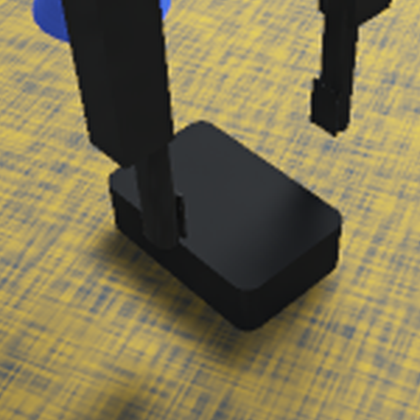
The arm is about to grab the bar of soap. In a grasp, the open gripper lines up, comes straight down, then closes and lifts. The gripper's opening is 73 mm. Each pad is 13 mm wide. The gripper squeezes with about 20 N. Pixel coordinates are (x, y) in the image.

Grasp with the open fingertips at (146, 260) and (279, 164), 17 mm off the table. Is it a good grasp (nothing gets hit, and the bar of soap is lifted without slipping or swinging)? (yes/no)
yes
